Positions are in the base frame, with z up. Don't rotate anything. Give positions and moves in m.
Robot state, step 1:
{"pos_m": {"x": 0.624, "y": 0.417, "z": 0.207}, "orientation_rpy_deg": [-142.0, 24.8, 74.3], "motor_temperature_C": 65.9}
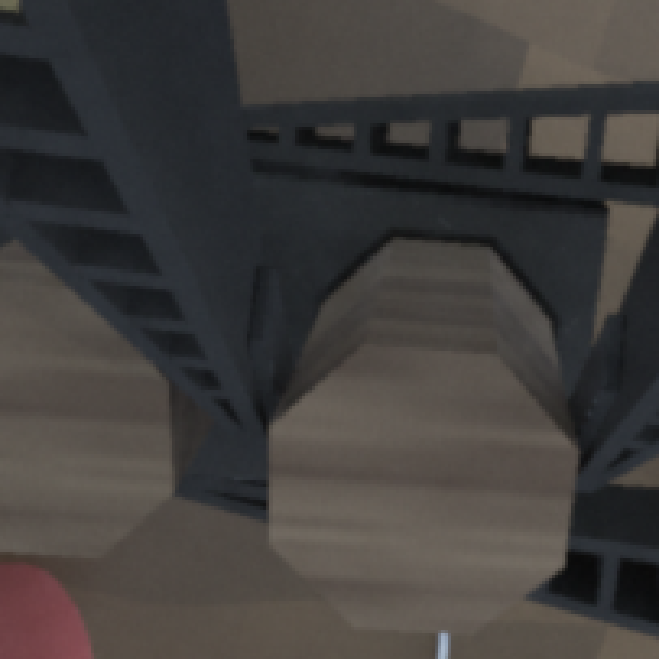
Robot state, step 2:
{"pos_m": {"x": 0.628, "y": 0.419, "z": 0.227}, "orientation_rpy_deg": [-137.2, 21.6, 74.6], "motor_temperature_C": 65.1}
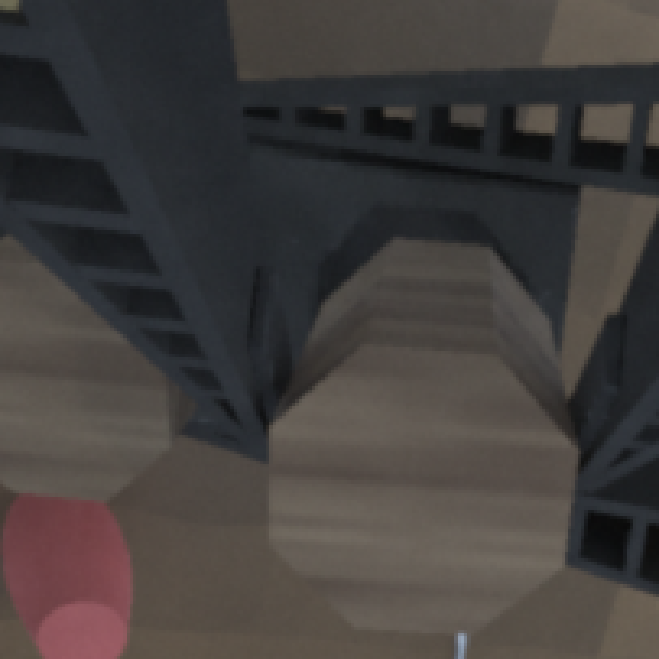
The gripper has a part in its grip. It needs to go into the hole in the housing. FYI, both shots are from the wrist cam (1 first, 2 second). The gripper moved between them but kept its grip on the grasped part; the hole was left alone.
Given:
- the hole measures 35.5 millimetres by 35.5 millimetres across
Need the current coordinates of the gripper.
{"x": 0.628, "y": 0.419, "z": 0.227}
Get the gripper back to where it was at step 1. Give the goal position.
{"x": 0.624, "y": 0.417, "z": 0.207}
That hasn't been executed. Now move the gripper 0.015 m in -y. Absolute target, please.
{"x": 0.628, "y": 0.404, "z": 0.227}
